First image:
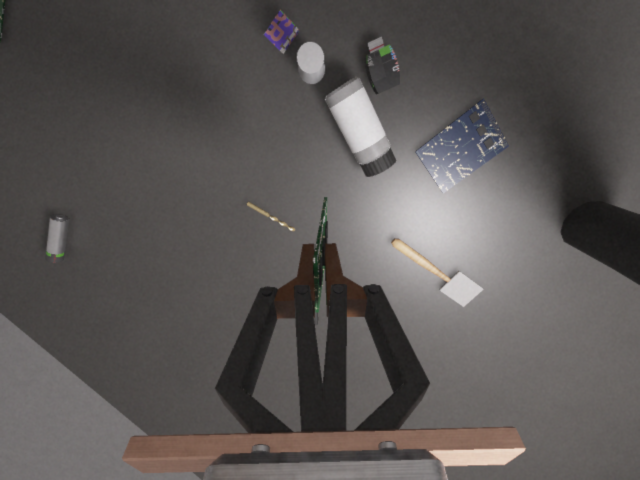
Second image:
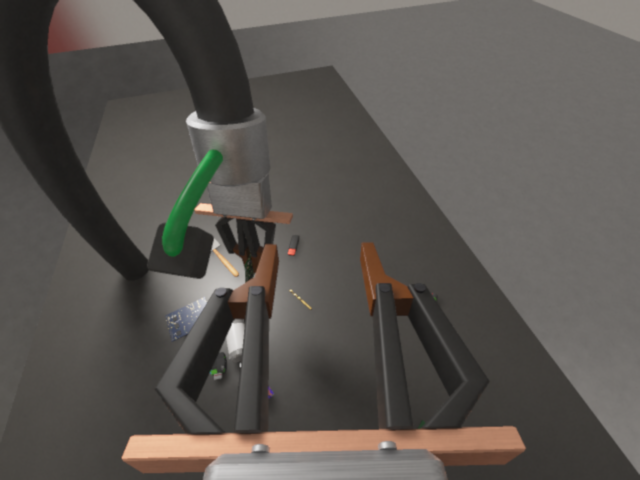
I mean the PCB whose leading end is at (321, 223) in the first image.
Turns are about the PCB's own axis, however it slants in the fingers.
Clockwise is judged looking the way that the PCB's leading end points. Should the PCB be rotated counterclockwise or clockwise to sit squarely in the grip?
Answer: clockwise
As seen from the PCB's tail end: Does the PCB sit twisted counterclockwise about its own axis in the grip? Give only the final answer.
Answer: yes
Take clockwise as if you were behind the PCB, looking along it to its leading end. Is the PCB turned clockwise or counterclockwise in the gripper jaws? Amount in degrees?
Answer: 7 degrees counterclockwise
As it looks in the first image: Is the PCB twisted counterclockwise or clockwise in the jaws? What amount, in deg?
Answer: 7 degrees clockwise
